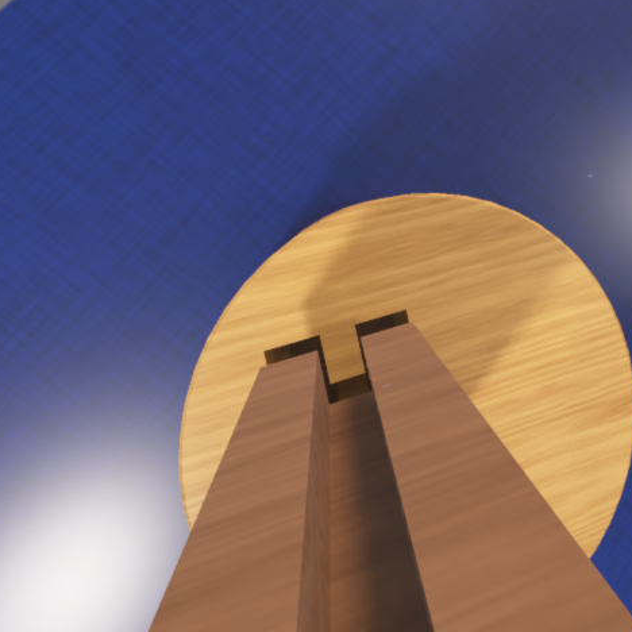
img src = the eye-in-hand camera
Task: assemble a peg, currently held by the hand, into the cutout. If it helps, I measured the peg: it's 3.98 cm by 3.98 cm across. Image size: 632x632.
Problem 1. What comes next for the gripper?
It's lined up and straight, so push it straight in.
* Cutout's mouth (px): [352, 399]
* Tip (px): [355, 419]
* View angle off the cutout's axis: 17°
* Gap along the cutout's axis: 16.0 mm
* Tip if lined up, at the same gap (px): [355, 419]
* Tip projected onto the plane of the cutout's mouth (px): [353, 399]
